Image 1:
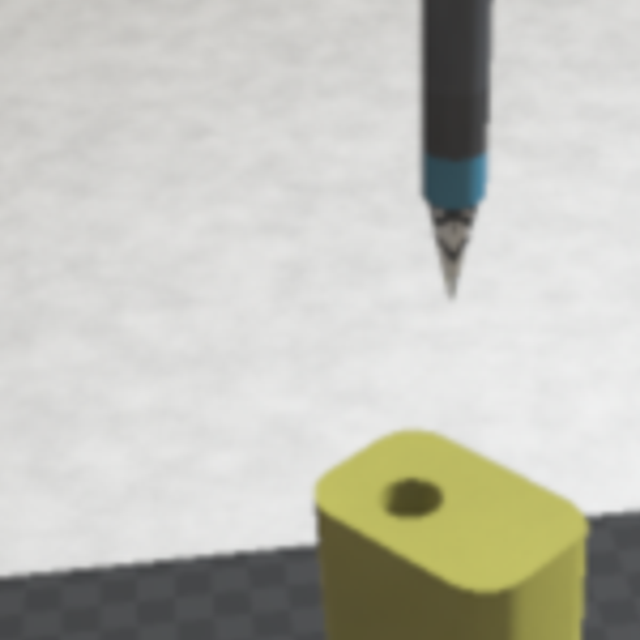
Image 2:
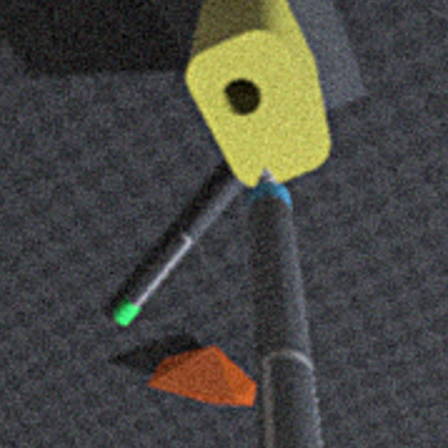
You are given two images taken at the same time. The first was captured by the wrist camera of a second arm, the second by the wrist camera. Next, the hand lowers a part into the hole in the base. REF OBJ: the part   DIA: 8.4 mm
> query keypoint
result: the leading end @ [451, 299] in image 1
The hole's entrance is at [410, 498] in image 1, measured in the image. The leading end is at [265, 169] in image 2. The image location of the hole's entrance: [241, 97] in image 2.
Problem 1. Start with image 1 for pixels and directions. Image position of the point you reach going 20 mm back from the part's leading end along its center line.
[454, 153]
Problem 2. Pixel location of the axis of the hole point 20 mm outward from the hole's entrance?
[405, 381]
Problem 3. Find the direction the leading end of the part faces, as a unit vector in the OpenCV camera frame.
[-0.01, 0.72, 0.70]
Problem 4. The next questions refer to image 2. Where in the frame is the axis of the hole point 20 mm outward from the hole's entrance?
[240, 127]
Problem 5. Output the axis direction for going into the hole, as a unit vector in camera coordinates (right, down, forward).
[0.08, -0.66, 0.75]
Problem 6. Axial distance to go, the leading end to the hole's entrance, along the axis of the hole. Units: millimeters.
33.6 mm
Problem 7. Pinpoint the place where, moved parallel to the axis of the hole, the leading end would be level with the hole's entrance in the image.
[264, 112]
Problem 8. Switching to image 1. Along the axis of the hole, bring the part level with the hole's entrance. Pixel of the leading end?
[455, 504]
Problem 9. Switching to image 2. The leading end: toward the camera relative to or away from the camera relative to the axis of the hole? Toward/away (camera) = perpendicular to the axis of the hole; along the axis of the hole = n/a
away
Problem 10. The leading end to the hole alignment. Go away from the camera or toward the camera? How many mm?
3.8 mm toward
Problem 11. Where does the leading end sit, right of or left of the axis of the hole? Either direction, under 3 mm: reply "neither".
right
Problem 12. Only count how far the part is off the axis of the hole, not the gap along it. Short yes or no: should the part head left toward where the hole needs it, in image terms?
Yes
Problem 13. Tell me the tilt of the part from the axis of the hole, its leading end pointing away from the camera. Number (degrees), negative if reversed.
-0.1
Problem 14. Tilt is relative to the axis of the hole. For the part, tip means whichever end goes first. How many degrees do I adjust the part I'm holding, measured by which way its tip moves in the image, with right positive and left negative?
2.1°
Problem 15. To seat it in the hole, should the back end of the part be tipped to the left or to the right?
left
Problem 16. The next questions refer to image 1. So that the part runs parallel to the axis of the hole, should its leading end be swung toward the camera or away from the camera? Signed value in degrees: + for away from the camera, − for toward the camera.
0.6
